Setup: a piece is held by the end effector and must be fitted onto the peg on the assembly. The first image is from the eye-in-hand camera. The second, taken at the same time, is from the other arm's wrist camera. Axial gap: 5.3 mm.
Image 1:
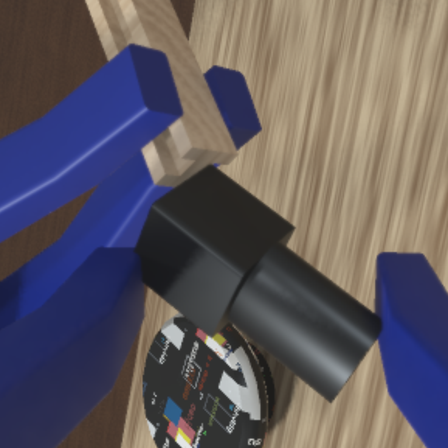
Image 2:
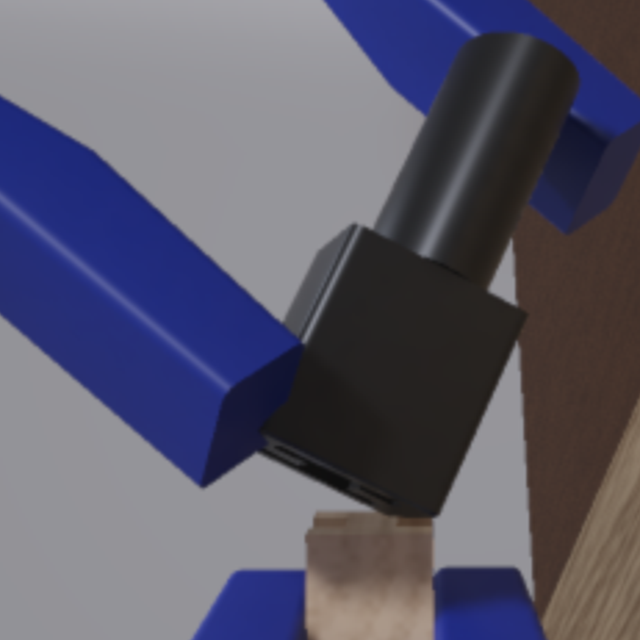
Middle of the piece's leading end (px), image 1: [169, 215]
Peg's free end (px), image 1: [197, 169]
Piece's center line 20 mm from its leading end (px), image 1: [259, 285]
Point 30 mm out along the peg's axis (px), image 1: [259, 322]
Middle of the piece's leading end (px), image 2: [327, 476]
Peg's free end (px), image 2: [371, 522]
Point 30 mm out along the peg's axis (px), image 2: [367, 190]
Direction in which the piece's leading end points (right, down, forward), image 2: [-0.41, 0.88, -0.24]
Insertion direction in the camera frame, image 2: [0.01, 1.00, 0.04]
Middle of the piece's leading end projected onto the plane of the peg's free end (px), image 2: [328, 537]
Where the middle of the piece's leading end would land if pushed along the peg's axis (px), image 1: [159, 190]

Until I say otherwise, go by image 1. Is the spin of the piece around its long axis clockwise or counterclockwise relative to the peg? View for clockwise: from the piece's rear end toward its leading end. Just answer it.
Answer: Counterclockwise

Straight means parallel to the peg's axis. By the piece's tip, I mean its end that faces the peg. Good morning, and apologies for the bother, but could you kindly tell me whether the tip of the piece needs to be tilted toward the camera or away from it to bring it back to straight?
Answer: Away

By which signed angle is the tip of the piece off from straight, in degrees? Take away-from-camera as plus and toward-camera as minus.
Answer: -8°

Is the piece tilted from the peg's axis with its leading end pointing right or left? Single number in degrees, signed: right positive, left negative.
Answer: -29

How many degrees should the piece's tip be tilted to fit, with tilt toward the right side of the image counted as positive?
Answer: 29°

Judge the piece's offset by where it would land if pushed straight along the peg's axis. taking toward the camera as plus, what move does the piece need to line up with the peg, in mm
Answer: +2.0 mm

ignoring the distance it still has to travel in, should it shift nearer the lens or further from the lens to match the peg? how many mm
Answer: nearer the lens, 2.0 mm
